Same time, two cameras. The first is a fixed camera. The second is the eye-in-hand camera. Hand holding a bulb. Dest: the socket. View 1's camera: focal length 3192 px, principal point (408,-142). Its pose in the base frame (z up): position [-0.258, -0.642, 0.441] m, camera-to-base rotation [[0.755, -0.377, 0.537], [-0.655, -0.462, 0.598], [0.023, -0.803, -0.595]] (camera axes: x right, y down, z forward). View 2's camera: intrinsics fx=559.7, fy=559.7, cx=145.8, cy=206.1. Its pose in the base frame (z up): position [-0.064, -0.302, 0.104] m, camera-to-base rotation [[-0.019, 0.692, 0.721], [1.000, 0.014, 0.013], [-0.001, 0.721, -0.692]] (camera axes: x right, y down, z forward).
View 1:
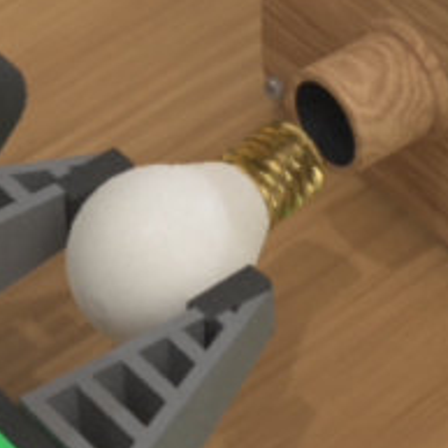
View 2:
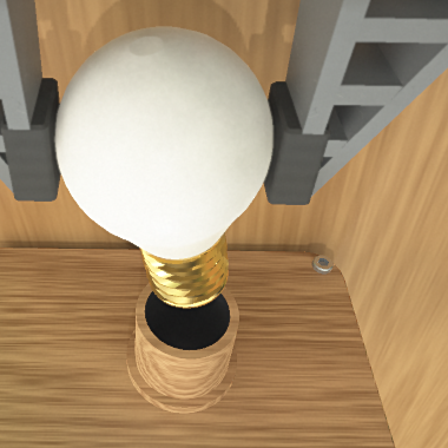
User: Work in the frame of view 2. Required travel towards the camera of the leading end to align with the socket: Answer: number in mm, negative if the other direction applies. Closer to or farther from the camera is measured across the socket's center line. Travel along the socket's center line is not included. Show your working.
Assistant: View 2: leading end at (188,275), socket at (187,311)
View 1: leading end at (293,156), socket at (325,123)
Let g be the gap along the axis, d the offset away from view 2's camera, and s the offset to the right in view 2
s ≈ -0.7 mm
In view 2 it looks 7.4 mm out along the axis: 0.55 g + 0.83 d = 7.4
In view 1 it looks 8.2 mm out along the axis: 0.88 g + 0.41 d + 0.26 s = 8.2
Solving: g = 7.8 mm, d = 3.8 mm
Answer: +3.8
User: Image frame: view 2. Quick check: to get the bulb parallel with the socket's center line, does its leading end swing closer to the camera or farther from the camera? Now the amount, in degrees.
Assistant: Closer, 3°
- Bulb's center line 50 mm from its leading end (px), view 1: (113,295)
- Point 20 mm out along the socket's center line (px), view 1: (242,168)
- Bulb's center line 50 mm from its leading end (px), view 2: (151,72)
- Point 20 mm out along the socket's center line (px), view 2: (195,252)
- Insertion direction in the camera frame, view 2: [-0.02, 0.69, 0.72]
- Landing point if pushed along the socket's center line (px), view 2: (186,297)
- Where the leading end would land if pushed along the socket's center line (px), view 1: (325,138)
